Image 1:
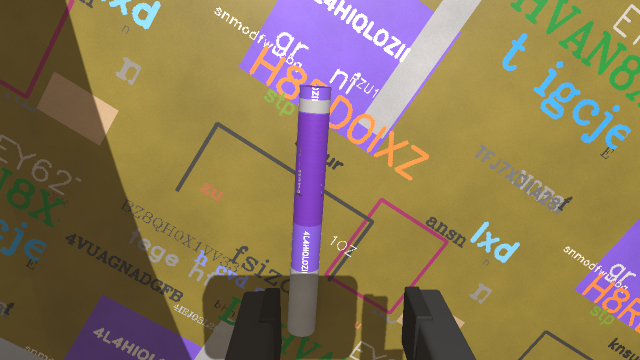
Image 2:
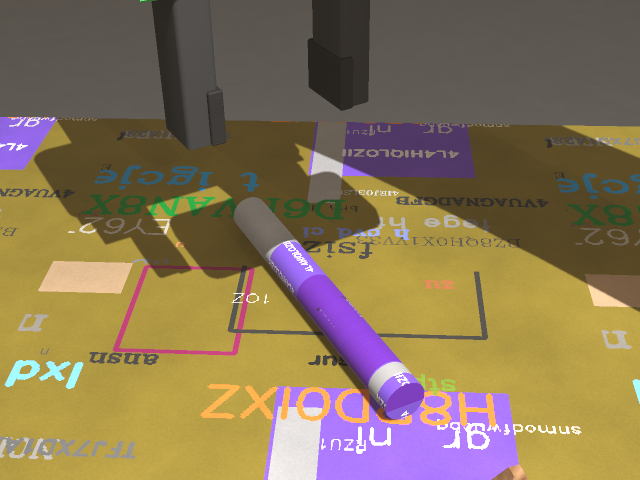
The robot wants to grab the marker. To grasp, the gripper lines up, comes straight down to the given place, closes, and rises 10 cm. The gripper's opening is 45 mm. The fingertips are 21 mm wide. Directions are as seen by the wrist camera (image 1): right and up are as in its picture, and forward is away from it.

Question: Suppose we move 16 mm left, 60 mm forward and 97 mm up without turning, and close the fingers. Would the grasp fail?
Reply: No

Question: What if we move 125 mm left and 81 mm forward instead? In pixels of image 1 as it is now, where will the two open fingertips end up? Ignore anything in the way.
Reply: [68, 270] and [150, 269]

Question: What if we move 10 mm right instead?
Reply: [307, 316] and [428, 314]

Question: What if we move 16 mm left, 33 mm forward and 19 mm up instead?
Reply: [252, 251] and [353, 250]

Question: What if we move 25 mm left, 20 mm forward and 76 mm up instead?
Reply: [225, 117] and [333, 117]

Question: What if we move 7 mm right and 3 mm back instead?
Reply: [299, 318] and [422, 317]

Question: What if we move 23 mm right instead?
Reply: [343, 315] and [464, 314]
